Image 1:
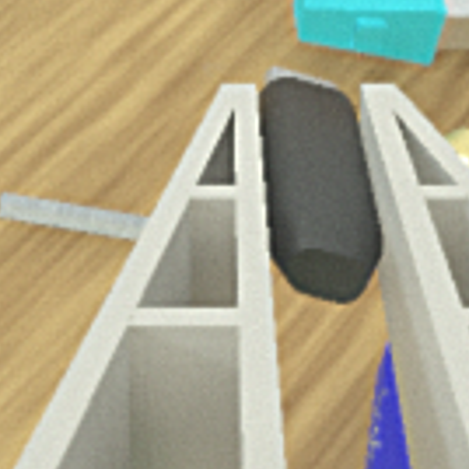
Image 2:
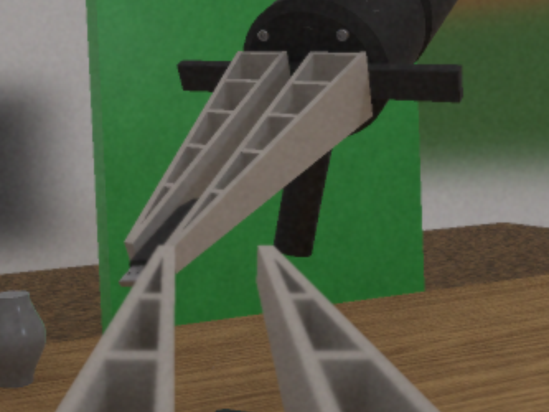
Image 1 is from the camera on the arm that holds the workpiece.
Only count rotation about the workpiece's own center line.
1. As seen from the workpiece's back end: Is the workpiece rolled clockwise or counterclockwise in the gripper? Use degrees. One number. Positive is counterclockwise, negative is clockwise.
-17

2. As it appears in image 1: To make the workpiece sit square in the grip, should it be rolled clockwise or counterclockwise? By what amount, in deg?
17 degrees counterclockwise

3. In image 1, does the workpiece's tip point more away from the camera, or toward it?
Away

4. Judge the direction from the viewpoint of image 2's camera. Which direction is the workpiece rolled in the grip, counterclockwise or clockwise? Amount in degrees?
17 degrees counterclockwise

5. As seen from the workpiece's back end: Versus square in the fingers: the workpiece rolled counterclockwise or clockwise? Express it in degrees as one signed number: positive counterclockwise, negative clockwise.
-17
